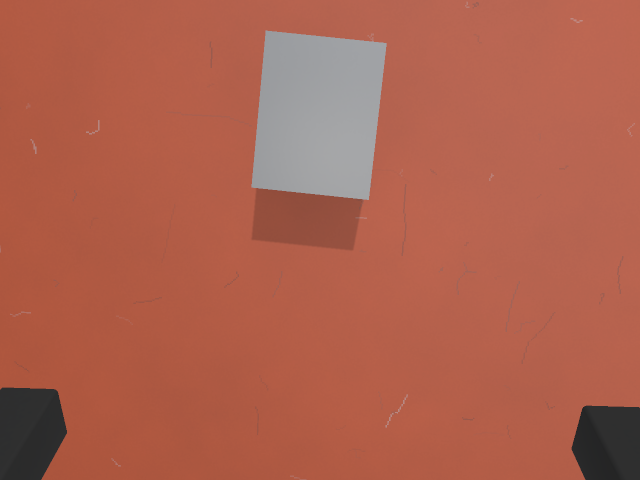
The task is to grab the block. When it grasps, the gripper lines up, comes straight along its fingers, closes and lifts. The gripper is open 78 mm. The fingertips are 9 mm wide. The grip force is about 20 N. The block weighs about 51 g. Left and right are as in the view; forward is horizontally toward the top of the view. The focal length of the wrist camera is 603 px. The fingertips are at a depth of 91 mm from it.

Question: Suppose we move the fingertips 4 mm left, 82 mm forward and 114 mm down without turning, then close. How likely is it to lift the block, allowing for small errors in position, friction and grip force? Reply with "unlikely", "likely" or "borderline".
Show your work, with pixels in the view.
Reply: Open fingertips: (193, 29) and (433, 34)
Their height above the table: 19 mm
Way in: clear.
The fingers overlap it by 15 mm from their tips.
Width at the pads: 36 mm
Once gripped, the pads press on it head-on.
Weight: about 51 g
Center of mass: (319, 120)
The pads can hold that.
Answer: likely

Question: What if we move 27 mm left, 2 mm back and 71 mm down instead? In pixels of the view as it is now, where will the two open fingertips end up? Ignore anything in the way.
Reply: (81, 315) and (368, 323)

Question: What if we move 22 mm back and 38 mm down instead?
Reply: (144, 438) and (501, 449)

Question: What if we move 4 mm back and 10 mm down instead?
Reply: (91, 408) and (550, 423)

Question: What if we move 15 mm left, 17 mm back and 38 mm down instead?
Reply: (73, 418) and (430, 429)

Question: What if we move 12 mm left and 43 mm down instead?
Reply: (93, 335) and (442, 345)

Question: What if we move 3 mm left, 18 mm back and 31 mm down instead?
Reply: (120, 437) and (499, 449)
